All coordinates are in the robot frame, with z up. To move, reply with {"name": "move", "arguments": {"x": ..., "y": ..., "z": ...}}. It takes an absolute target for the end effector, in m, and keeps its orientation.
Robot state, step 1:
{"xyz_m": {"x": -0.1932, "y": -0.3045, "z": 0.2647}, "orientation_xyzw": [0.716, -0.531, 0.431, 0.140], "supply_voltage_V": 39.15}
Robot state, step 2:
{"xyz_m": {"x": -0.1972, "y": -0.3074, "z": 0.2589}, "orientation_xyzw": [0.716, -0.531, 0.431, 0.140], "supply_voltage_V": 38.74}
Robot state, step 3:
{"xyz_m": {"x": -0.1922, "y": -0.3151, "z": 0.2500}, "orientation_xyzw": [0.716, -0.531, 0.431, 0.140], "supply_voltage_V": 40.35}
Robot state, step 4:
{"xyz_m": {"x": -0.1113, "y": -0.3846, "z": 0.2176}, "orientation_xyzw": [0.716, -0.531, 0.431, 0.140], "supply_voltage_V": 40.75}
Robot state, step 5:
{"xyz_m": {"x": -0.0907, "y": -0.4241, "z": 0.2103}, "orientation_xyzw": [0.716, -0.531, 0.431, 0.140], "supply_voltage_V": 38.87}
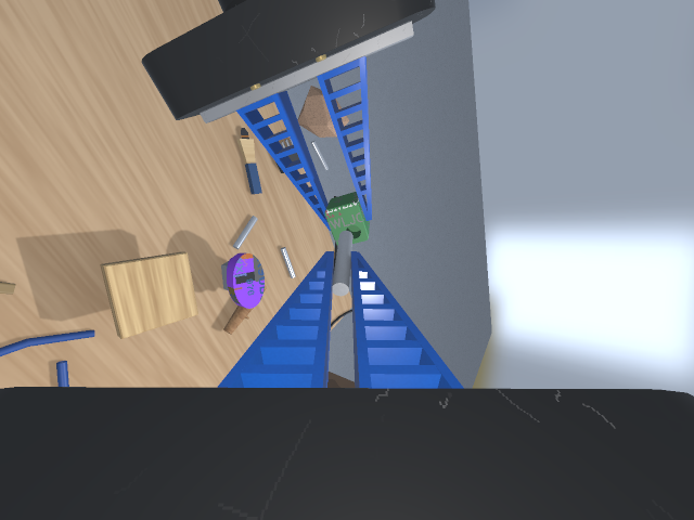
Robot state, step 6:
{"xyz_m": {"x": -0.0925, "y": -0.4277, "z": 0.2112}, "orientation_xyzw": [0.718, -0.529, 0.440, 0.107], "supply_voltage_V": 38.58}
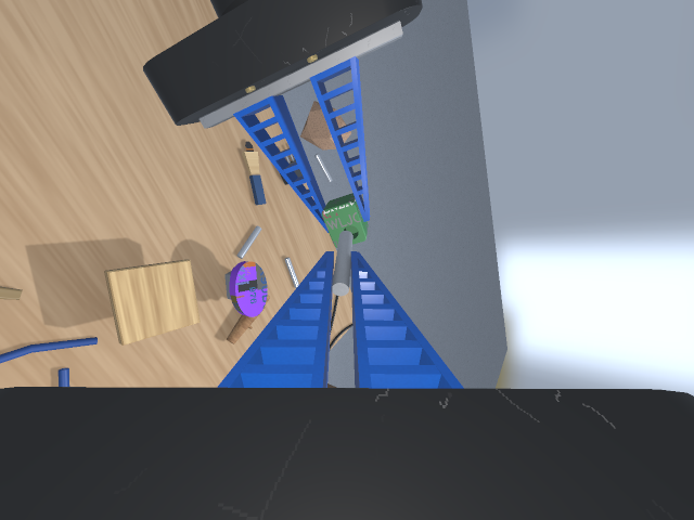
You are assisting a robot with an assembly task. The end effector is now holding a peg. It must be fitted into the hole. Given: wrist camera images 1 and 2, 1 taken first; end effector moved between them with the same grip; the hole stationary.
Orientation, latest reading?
[0.718, -0.529, 0.440, 0.107]

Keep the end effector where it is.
{"name": "move", "arguments": {"x": -0.0925, "y": -0.4277, "z": 0.2112}}
